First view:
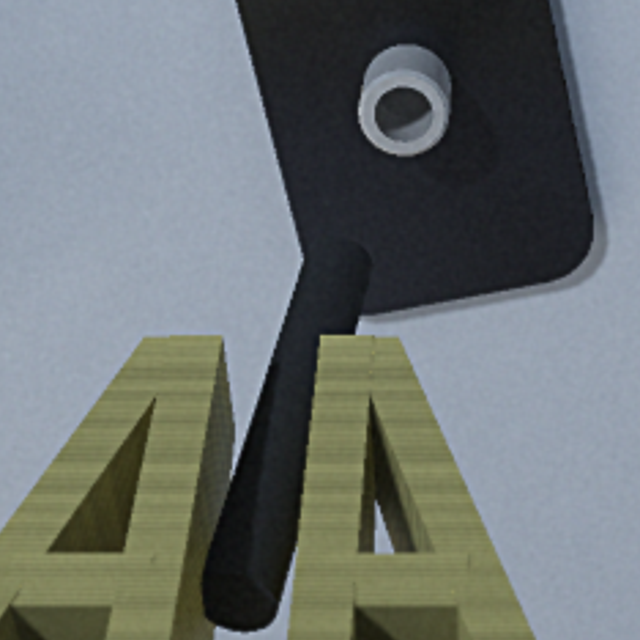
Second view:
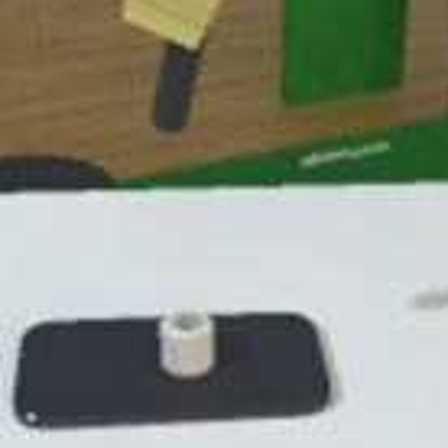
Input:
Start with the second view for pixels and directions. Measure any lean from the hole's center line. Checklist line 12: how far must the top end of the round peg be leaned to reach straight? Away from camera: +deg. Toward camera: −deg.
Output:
10°
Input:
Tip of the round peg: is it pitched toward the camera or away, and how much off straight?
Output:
Away, 10°
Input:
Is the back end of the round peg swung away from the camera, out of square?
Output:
No
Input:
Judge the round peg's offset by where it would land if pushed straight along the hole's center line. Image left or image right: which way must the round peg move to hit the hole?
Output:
Image right
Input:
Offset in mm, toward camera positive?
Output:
2.9 mm
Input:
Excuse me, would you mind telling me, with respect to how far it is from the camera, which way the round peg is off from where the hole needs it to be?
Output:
Too near the camera
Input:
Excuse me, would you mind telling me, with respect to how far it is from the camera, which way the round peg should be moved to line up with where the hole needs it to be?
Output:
Farther from the camera
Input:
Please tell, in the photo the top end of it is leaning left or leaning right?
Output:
right
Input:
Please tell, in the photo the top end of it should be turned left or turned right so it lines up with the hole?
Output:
left
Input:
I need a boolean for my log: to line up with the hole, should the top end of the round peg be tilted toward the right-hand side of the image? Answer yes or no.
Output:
no
